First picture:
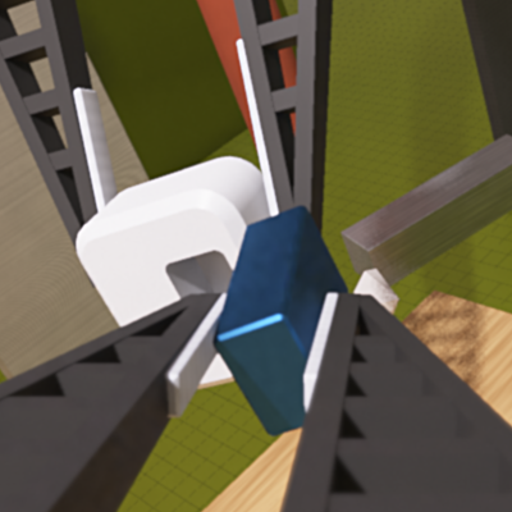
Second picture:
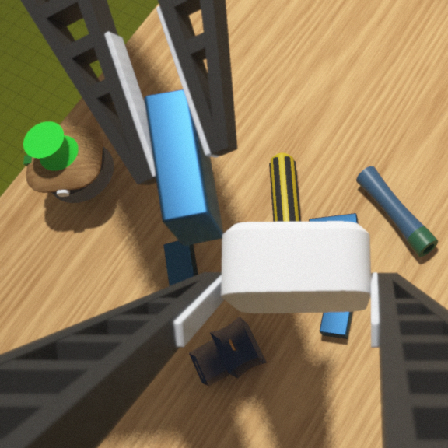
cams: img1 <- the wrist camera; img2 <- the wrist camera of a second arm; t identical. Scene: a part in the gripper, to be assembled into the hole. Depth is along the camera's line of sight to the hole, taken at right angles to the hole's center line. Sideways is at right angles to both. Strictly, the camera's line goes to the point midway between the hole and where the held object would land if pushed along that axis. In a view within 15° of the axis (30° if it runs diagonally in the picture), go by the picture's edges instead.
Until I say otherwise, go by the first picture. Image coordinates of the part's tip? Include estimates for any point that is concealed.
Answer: (298, 259)
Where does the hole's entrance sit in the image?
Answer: (216, 303)
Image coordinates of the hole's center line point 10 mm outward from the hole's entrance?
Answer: (194, 334)
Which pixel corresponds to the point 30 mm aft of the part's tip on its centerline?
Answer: (279, 366)
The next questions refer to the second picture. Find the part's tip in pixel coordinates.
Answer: (195, 230)
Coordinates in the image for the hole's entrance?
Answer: (277, 241)
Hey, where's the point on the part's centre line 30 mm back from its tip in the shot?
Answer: (177, 122)
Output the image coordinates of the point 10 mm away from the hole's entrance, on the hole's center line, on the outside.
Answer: (277, 203)
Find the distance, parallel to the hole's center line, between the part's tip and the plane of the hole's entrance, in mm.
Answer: 2 mm
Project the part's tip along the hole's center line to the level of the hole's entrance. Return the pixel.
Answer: (195, 237)
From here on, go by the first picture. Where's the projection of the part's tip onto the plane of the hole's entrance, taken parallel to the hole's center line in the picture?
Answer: (301, 254)
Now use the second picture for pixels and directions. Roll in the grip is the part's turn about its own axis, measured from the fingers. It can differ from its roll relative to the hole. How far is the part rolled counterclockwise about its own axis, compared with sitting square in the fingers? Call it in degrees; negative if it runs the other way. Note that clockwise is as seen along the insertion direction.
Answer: +22
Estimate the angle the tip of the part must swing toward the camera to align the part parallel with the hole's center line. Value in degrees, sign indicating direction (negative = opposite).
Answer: -6
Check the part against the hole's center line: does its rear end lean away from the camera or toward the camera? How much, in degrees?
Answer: Away, 6 deg
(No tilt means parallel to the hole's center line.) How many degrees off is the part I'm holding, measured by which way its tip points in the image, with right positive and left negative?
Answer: 10°
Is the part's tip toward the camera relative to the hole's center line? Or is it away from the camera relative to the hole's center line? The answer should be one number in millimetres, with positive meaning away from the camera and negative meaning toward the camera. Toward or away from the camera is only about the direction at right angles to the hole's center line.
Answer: -1
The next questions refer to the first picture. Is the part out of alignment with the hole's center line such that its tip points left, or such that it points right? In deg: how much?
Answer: Left, 10 deg
